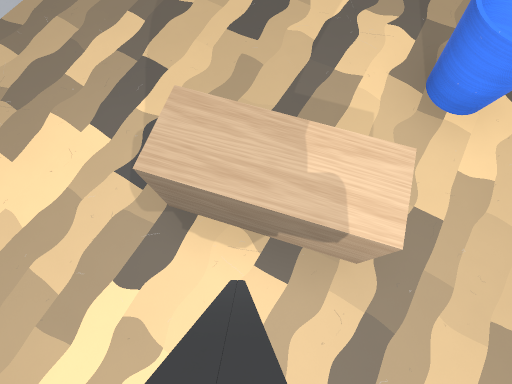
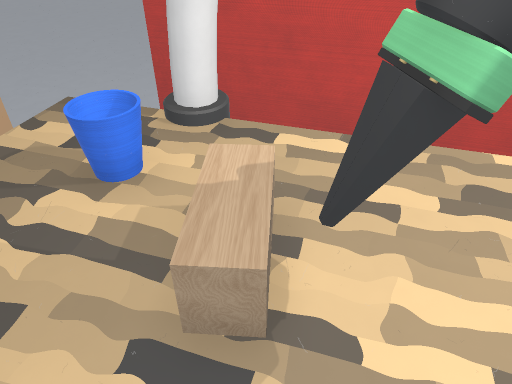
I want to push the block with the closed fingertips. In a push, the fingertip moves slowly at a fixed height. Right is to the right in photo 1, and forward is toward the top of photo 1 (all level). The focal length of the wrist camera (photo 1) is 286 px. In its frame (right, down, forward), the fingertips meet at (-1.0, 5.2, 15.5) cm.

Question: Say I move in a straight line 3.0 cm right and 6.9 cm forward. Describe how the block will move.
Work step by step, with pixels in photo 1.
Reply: The push goes from (237, 288) to (288, 171).
In photo 1, it goes mostly up.
The center of mass is at (273, 181). Projected to the push's height, it's at (273, 176).
The push's line passes right of the center of mass.
Pushing up, right of the center of mass, turns it counterclockwise.
Answer: It slides, and turns counterclockwise by about 20° (seen from above).

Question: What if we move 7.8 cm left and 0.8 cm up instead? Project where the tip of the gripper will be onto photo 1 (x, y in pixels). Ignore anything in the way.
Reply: (85, 287)

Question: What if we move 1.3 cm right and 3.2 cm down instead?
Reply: (261, 289)

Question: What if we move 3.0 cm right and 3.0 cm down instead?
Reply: (287, 289)
